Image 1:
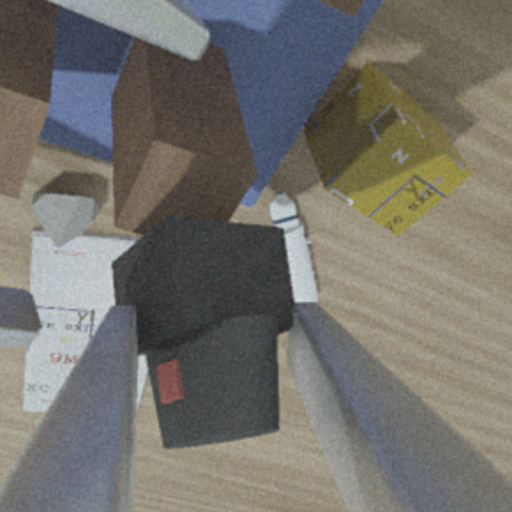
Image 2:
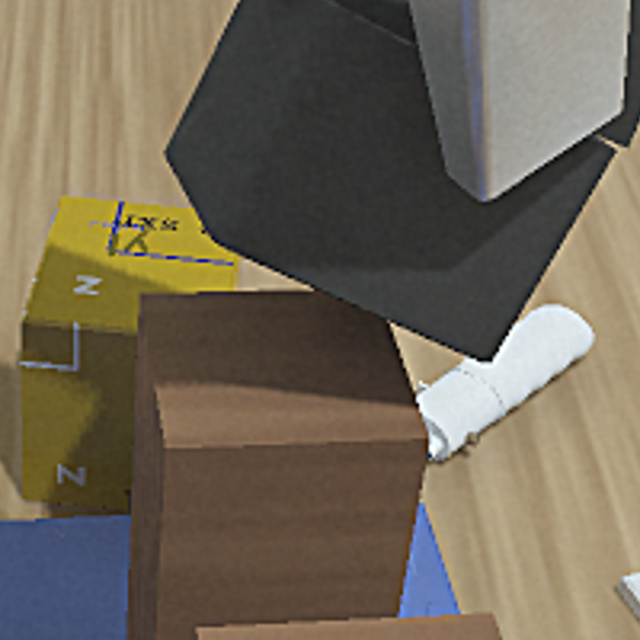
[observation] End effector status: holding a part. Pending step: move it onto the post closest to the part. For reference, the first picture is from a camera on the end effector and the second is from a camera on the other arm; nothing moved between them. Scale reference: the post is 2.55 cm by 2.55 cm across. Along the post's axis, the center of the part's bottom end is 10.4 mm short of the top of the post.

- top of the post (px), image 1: (184, 201)
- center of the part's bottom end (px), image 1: (194, 246)
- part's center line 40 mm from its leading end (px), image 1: (215, 419)
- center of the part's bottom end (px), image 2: (319, 255)
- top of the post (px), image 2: (278, 362)
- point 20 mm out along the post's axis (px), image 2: (296, 189)
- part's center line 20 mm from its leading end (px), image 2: (419, 70)
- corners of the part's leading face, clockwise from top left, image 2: (159, 150), (407, 263), (497, 370), (211, 243)
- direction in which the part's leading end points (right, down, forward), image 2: [-0.45, 0.83, 0.32]
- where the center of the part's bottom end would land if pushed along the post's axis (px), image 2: (309, 341)
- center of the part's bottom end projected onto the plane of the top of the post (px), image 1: (190, 218)
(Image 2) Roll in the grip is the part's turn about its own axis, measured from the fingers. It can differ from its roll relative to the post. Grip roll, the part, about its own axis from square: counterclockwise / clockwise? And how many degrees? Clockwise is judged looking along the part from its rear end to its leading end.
clockwise, 27 deg
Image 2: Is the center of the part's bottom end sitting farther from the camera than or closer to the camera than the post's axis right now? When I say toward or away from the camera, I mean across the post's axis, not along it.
farther
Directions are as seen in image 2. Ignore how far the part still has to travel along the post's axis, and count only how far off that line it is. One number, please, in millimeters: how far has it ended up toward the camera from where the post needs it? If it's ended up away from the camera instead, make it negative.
-4.2 mm
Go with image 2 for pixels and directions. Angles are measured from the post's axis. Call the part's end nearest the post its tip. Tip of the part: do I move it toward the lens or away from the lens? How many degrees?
Away from the lens, 21°
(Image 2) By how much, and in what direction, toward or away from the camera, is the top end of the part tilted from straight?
21° away from the camera
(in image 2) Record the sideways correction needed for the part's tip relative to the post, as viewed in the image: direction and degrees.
Right, 22°
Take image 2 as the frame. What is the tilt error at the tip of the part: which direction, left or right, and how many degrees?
Left, 22°
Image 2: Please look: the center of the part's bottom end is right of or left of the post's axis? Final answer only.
right
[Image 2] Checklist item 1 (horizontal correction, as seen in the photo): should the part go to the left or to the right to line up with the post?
Left
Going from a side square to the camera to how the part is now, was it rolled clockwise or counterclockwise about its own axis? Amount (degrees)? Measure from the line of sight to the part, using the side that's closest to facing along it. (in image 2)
counterclockwise, 21 deg
